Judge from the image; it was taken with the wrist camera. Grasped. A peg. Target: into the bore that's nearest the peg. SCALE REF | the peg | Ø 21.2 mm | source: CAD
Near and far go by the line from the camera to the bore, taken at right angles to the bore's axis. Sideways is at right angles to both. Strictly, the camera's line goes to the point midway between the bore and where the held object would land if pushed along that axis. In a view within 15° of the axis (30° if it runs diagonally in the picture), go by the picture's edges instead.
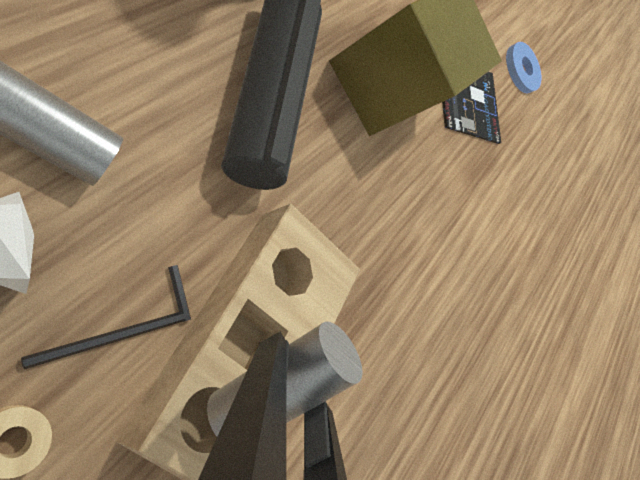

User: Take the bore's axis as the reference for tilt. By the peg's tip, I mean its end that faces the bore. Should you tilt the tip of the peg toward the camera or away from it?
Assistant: away

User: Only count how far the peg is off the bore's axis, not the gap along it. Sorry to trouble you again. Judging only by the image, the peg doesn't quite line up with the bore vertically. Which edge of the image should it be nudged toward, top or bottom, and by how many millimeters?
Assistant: Bottom, 1.8 mm

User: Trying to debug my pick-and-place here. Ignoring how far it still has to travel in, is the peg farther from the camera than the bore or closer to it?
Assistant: Farther

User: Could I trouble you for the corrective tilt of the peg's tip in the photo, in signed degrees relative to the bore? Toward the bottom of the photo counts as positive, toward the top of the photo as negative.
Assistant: -31°

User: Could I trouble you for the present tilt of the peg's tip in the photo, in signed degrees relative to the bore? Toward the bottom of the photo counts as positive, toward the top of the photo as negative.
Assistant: +31°

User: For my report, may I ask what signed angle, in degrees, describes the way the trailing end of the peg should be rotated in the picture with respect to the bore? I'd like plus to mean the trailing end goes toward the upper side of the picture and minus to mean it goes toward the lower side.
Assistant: -31°
